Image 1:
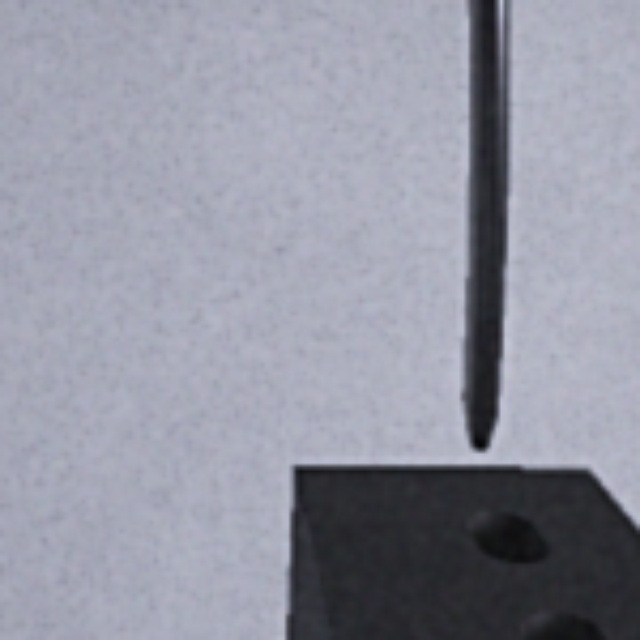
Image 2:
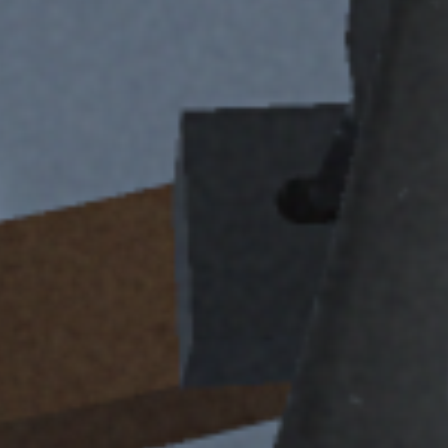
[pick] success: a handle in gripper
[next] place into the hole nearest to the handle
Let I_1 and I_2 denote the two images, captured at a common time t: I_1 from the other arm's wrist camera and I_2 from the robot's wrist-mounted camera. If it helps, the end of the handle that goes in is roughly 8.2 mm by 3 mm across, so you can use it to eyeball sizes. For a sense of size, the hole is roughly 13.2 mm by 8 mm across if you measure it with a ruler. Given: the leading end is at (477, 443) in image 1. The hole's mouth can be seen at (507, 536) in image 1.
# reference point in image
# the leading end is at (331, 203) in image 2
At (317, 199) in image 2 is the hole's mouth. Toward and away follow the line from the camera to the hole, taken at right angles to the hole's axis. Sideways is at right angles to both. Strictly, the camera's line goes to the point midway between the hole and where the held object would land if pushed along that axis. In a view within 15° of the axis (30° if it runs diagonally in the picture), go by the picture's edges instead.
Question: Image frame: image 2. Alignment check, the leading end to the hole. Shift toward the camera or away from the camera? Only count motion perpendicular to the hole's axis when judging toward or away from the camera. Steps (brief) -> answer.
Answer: Image 2: leading end at (331, 203), hole at (317, 199)
Image 1: leading end at (477, 443), hole at (507, 536)
Let g be the gap along the axis, d the offset away from image 2's camera, and s the offset to the right in image 2
s ≈ 2.3 mm
In image 2 it looks 0.3 mm out along the axis: 0.37 g + 0.93 d - 0.02 s = 0.3
In image 1 it looks 9.2 mm out along the axis: 0.91 g - 0.07 d - 0.41 s = 9.2
Solving: g = 10.8 mm, d = -3.9 mm
So: away
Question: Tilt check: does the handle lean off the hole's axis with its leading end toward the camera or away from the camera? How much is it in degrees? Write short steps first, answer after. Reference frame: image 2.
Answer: If it were straight, the handle would be seen about 22° from end-on
It's seen about 20° from end-on
Its rear end leans 22 - 20 = 2° toward the camera, so its leading end points away from the camera
So: away, 2°
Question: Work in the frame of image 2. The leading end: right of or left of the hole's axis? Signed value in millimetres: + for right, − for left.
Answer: 2.3
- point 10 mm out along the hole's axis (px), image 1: (518, 451)
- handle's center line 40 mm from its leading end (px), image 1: (489, 53)
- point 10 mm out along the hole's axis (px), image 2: (327, 177)
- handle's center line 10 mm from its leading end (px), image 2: (343, 181)
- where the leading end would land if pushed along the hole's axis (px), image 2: (320, 226)
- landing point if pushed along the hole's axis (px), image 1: (467, 536)
